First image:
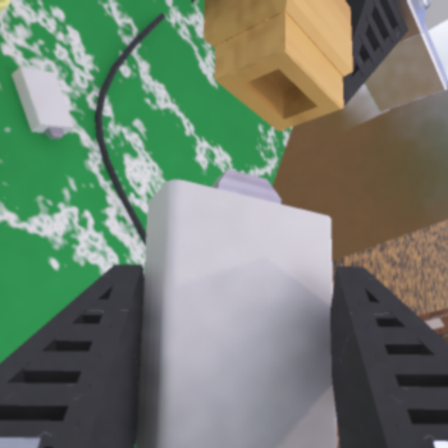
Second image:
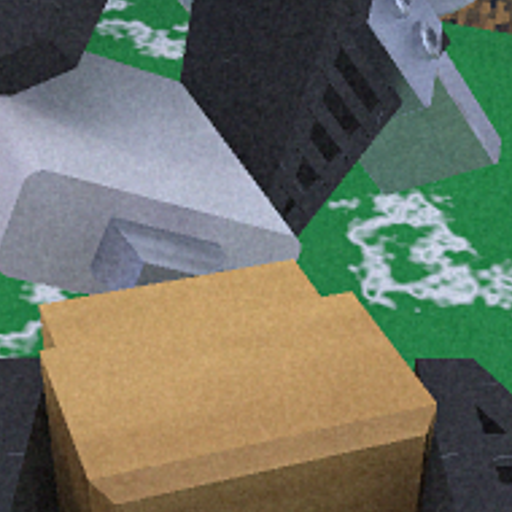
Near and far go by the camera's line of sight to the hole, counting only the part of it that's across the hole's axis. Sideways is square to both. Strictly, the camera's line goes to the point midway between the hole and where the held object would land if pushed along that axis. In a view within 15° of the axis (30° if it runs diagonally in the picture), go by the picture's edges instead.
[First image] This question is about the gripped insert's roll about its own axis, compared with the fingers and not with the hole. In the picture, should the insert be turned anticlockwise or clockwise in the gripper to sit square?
anticlockwise

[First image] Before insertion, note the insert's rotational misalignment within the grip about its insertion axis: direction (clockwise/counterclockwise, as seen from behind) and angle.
Clockwise, 28.5°

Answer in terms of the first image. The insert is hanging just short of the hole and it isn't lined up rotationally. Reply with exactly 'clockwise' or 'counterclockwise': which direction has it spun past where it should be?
counterclockwise

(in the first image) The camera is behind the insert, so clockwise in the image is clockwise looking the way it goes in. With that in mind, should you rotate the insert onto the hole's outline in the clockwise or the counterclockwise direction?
Rotate it in the clockwise direction.

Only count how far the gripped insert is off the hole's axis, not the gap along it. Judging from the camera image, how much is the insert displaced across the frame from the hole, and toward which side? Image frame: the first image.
6.8 mm toward the left

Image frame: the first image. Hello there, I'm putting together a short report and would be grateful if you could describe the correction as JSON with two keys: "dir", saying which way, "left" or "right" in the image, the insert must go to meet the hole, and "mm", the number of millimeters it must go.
{"dir": "right", "mm": 6.8}

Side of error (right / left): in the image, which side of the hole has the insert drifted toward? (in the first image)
Left

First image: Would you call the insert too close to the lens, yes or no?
Yes
